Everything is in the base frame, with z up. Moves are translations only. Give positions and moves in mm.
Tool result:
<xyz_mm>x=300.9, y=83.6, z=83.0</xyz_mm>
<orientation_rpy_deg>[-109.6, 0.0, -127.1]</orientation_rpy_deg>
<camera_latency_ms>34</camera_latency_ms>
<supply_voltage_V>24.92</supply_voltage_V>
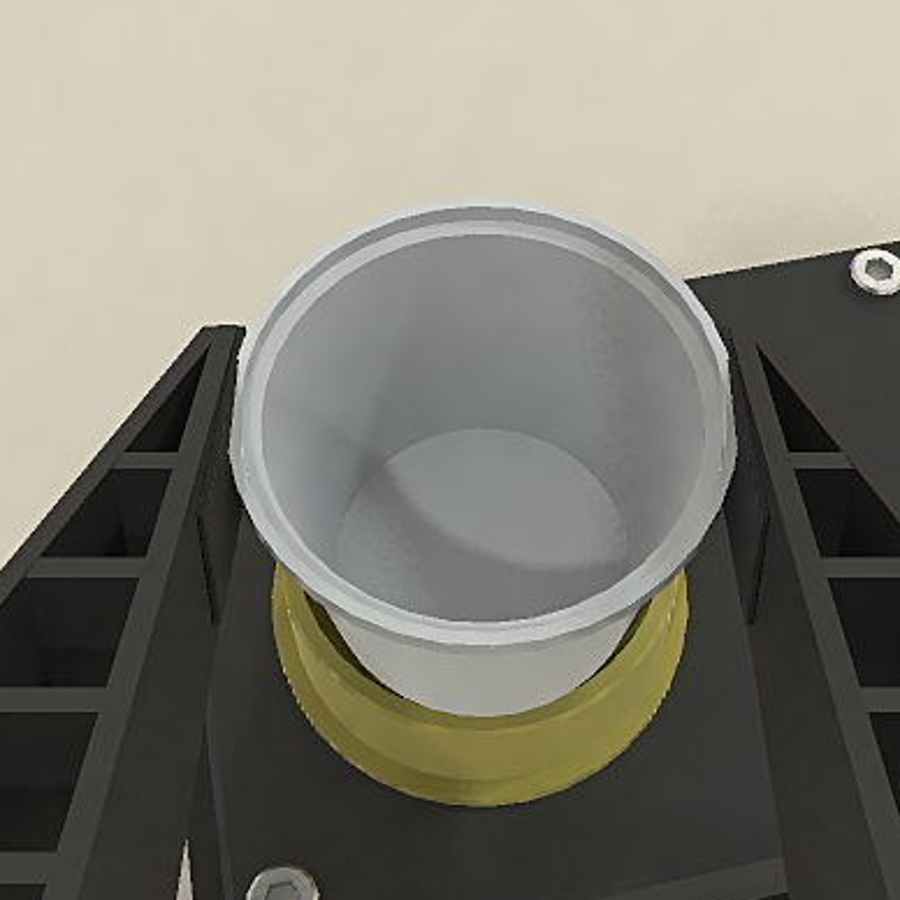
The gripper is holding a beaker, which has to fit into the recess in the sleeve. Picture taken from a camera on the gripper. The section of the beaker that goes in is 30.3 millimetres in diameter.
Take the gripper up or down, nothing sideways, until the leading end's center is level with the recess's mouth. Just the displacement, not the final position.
x=0.0, y=0.0, z=-0.2
